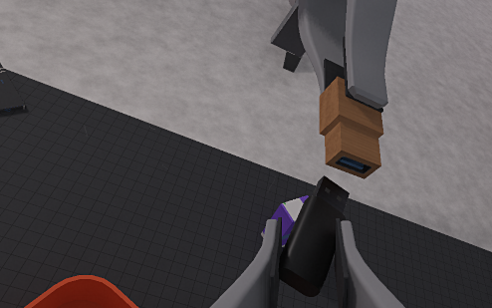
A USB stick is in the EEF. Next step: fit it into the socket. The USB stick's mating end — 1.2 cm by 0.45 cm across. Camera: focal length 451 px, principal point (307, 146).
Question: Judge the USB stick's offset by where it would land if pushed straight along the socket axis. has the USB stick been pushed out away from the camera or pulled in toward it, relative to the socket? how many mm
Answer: pushed out away from the camera, 10.4 mm
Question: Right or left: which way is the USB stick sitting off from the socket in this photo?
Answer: left
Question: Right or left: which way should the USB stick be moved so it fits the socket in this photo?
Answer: right
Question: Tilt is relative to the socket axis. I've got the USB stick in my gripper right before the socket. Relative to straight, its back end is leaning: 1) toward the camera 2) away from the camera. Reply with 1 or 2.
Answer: 1
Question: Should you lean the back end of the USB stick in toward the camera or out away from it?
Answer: away
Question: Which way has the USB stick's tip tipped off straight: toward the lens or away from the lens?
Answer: Away from the lens, by 13°.
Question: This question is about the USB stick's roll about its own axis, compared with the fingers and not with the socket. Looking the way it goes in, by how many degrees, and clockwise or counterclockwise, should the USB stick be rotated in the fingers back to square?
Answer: It should be rotated 31° counterclockwise back to square.
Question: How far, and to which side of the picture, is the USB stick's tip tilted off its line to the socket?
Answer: 16° to the right
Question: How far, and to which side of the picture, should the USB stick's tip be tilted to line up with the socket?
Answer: 16° to the left
